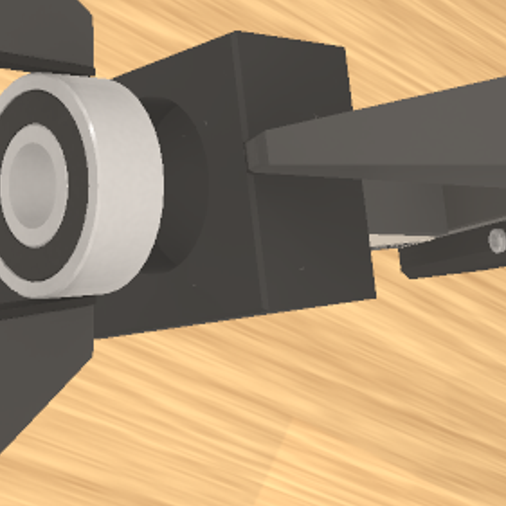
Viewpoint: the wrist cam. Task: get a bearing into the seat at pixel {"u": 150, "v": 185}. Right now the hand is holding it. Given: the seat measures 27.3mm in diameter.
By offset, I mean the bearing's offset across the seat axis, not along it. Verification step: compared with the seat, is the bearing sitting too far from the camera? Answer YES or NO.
NO
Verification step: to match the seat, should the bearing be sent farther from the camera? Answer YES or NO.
YES
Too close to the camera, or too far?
Too close.
